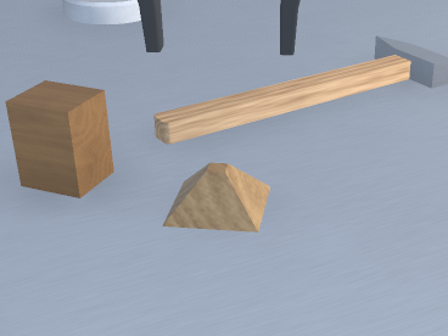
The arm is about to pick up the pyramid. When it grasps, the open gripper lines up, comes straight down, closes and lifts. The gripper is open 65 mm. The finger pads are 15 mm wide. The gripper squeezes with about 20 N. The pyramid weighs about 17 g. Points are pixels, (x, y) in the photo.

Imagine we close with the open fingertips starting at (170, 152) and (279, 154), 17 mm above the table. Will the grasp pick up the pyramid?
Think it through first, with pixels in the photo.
Way in: clear.
Between the pads: nothing. They close 13 mm to the side of it.
Answer: No
